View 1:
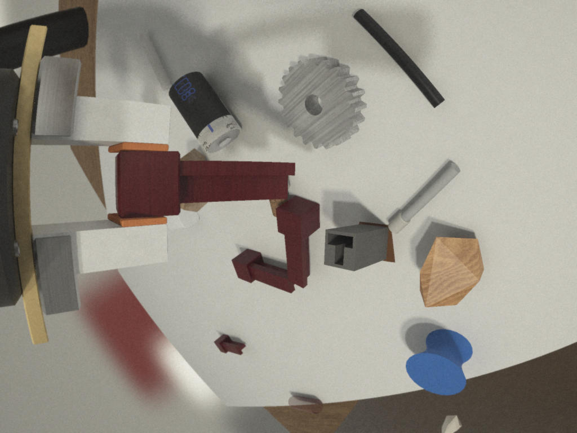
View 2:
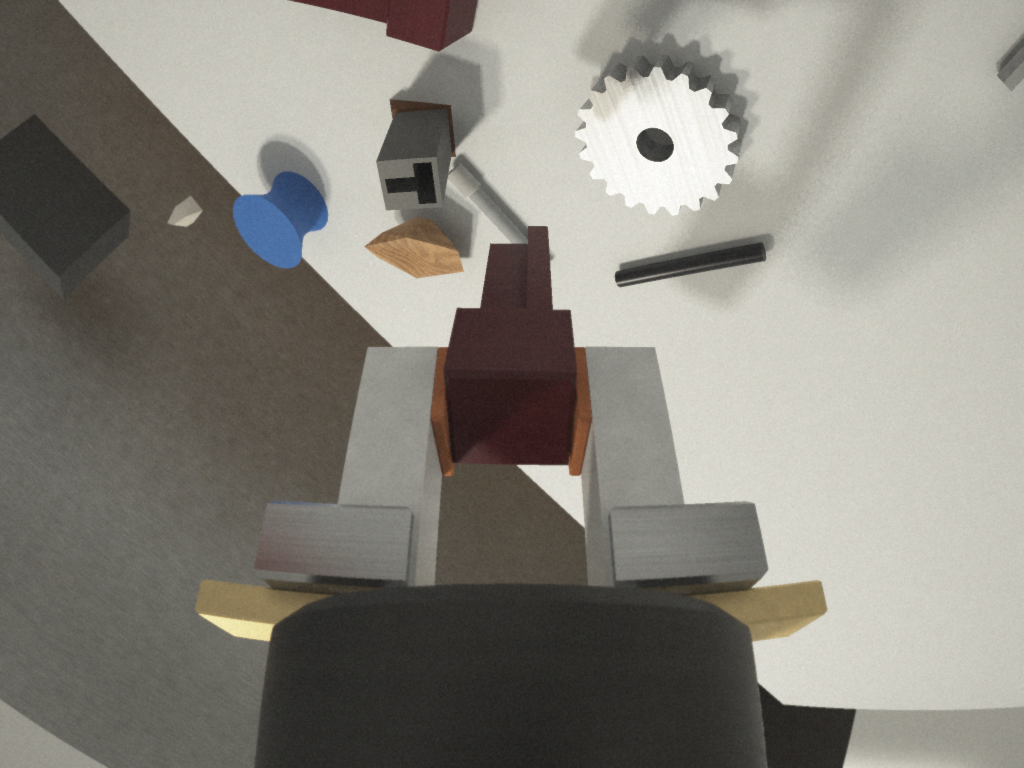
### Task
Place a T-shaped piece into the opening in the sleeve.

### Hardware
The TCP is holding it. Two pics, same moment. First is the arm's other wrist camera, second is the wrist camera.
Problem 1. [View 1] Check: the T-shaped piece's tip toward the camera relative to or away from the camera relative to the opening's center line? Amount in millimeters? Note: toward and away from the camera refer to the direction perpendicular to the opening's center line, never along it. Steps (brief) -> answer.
View 1: leading end at (284, 180), opening at (339, 249)
View 2: leading end at (518, 251), opening at (410, 184)
Let g be the gap along the axis, d the offset away from view 1's camera, and s the offset downward in view 1
s ≈ -37.1 mm
In view 1 it looks 16.0 mm out along the axis: 0.58 g + 0.8 d + 0.14 s = 16.0
In view 2 it looks 10.7 mm out along the axis: 0.54 g - 0.72 d + 0.43 s = 10.7
Solving: g = 43.1 mm, d = -4.7 mm
Final answer: toward, 4.7 mm
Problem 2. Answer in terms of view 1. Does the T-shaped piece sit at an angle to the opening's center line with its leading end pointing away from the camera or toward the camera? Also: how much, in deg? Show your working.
Leading end at (284, 180)
50 mm back along its center line: (174, 182)
If it were straight, that would be at (185, 178)
The difference has a component of 15.7 px away from the camera
At about 1.31 px/mm, that's 15.7 / 1.31 = 12.0 mm
Its tail end leans asin(12.0 / 50) = 14° that way, so its leading end points toward the camera
Final answer: toward, 14°
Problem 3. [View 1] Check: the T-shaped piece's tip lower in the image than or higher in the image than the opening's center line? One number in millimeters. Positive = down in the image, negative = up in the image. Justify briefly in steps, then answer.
Leading end at (284, 180), opening at (339, 249)
Gap along the axis ≈ 42.8 mm
Pushed straight in, it lands at (339, 182)
Its miss has a component of 67.2 px up in the image
Scale that way ≈ 1.81 px/mm
Offset = 67.2 / 1.81 = 37.1 mm
Final answer: -37.1
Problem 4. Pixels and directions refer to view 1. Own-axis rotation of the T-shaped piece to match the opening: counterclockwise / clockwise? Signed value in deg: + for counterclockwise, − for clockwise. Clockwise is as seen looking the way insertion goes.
2
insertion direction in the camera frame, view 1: [0.69, -0.06, 0.72]
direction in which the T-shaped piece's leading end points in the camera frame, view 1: [0.84, -0.06, 0.54]
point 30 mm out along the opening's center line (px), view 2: (396, 235)
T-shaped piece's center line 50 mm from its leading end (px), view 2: (513, 352)
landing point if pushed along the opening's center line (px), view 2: (517, 174)
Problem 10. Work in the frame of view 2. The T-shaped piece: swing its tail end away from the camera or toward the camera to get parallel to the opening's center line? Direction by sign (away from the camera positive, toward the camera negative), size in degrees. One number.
13
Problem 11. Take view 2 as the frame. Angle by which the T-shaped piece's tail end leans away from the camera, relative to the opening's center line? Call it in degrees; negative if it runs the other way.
-13
